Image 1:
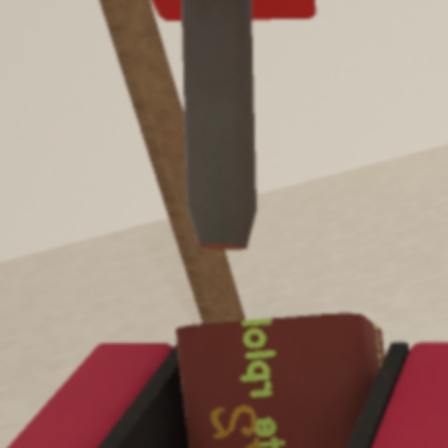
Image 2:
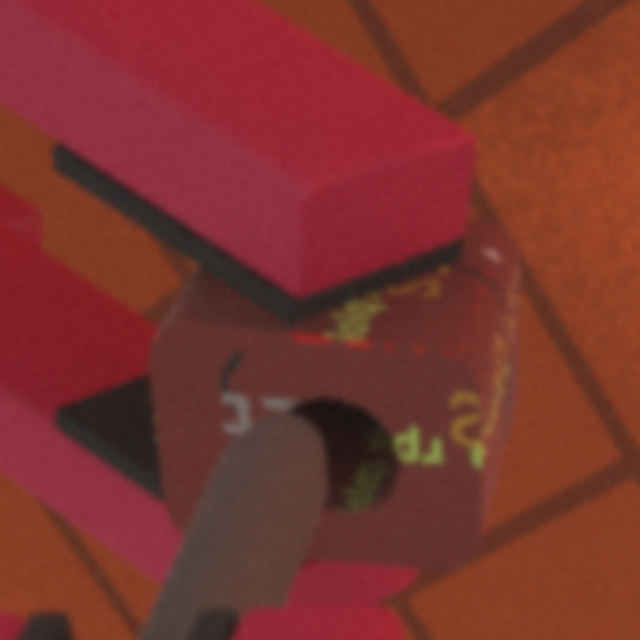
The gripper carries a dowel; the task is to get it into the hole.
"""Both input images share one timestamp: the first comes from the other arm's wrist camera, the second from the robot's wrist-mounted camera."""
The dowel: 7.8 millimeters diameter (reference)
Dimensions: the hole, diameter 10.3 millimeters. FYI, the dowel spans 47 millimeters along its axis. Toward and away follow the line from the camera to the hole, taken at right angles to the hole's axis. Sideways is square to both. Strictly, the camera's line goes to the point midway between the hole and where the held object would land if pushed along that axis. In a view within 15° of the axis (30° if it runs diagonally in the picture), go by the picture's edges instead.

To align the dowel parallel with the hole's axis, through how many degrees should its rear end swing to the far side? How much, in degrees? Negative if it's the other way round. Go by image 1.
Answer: 2

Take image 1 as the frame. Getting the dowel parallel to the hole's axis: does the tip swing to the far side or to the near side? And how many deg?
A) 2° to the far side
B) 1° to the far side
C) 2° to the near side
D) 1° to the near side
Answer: C

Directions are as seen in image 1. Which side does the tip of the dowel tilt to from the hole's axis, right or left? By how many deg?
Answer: 5° left

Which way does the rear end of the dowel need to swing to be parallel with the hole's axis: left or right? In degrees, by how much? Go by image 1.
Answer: 5° left

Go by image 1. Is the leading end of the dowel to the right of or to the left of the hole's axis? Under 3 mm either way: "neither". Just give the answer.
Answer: left

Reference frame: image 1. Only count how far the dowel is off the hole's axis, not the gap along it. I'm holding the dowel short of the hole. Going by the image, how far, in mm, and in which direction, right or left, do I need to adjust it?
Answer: 7 mm, right

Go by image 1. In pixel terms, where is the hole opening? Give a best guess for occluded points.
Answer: (292, 330)

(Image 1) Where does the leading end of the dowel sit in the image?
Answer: (223, 247)

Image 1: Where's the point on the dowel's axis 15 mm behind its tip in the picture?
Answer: (220, 122)

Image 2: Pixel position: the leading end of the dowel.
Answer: (287, 443)

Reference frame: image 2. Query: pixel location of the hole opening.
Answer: (334, 457)

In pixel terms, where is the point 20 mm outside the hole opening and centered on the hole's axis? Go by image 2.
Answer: (283, 585)

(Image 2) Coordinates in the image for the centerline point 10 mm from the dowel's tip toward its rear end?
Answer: (256, 519)

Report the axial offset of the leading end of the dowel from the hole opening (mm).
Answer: 11

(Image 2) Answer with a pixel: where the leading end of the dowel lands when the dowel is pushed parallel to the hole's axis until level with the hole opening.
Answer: (315, 381)

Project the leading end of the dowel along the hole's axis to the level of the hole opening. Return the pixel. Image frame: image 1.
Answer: (233, 334)
